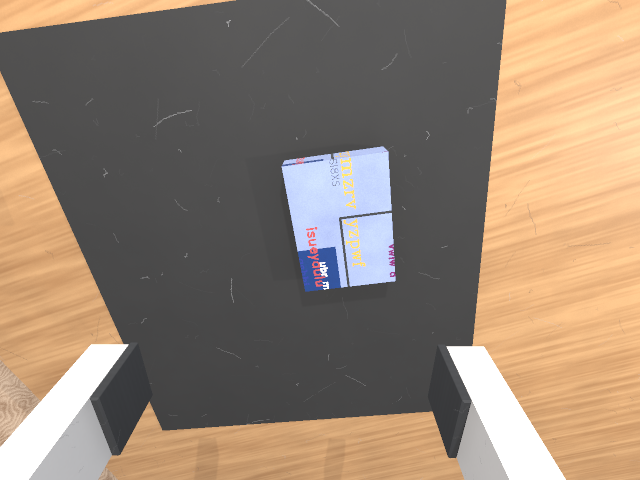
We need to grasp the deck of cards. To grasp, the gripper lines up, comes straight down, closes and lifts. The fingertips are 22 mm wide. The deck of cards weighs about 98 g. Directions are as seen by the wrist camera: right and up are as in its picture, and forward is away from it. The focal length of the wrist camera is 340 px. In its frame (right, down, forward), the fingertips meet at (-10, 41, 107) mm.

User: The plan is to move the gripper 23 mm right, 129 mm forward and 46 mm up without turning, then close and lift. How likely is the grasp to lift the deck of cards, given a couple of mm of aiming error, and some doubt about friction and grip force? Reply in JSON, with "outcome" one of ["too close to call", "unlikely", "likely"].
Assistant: {"outcome": "too close to call"}

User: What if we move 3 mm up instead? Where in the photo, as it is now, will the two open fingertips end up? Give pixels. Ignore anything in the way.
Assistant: (146, 359) and (431, 361)

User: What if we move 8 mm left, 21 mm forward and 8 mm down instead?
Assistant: (153, 369) and (392, 370)
